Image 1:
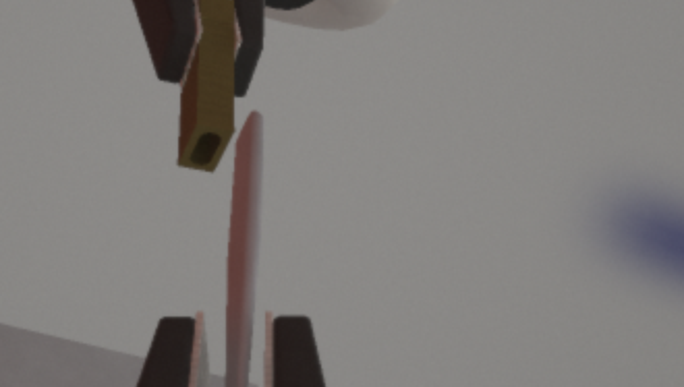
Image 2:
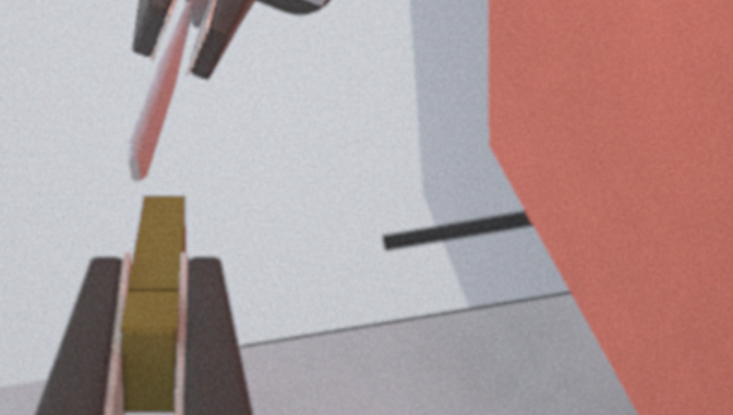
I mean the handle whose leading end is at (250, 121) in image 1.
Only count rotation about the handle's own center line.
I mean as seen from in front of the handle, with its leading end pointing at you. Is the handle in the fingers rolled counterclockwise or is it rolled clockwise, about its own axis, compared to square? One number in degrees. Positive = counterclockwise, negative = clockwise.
26
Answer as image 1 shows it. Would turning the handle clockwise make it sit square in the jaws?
No
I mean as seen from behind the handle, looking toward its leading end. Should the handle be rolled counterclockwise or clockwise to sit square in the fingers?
Counterclockwise
